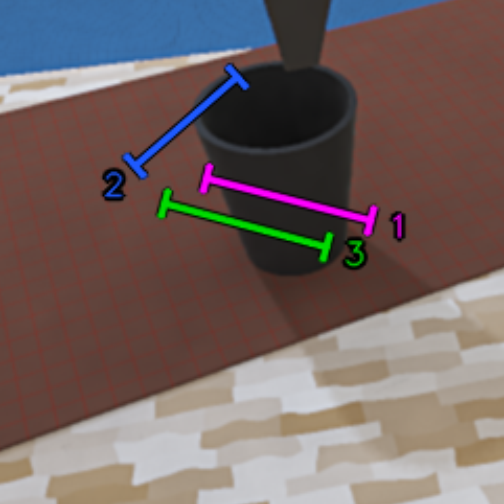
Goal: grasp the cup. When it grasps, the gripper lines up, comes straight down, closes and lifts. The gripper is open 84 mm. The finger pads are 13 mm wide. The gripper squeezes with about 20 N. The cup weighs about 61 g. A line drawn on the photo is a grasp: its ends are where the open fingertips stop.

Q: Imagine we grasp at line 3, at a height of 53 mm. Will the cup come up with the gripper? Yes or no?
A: No
